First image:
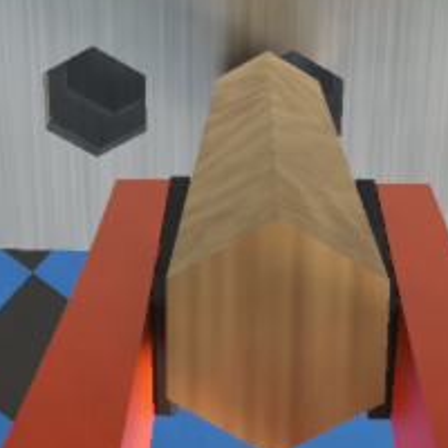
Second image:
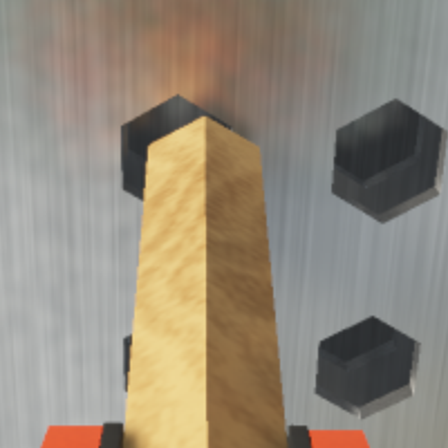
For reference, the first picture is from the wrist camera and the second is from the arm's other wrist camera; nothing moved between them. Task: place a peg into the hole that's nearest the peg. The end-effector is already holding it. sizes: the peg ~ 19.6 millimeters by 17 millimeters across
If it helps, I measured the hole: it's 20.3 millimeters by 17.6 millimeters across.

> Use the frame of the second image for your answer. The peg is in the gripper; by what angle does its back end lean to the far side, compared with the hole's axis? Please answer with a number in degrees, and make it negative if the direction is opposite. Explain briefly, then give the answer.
If it were straight, the peg would be seen about 17° from end-on
It's seen about 26° from end-on
Its back end leans 26 - 17 = 9° to the far side, so its tip points to the near side
Answer: 9
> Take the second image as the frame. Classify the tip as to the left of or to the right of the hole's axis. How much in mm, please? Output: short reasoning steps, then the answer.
Tip at (203, 175), hole at (176, 158)
Gap along the axis ≈ 4.9 mm
Pushed straight in, it lands at (203, 166)
Its miss has a component of 26.6 px right
Scale that way ≈ 6.29 px/mm
Offset = 26.6 / 6.29 = 4.2 mm
Answer: 4.2 mm right
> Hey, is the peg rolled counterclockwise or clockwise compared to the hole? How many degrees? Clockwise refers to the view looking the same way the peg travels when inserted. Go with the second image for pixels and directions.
0 deg
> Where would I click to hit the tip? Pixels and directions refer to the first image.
(266, 109)
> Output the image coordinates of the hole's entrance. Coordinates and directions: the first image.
(291, 106)
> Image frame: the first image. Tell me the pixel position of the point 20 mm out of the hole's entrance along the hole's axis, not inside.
(293, 149)
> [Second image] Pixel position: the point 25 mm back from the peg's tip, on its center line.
(203, 257)
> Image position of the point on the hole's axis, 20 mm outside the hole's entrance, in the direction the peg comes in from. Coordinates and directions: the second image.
(175, 198)
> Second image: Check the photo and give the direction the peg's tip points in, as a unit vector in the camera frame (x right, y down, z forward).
[0.01, -0.63, 0.78]
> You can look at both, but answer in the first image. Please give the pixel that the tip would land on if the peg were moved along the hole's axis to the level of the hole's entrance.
(266, 99)
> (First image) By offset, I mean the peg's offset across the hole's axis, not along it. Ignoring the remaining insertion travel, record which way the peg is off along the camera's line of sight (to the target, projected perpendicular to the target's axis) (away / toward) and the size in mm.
Toward, 1.4 mm
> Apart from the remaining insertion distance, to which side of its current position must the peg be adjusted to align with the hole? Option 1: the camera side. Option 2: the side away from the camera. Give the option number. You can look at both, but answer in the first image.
2
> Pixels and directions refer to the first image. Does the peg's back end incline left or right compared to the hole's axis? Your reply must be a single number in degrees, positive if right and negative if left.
1
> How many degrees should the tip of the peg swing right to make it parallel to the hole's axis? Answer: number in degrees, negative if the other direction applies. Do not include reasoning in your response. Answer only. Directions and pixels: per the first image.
1
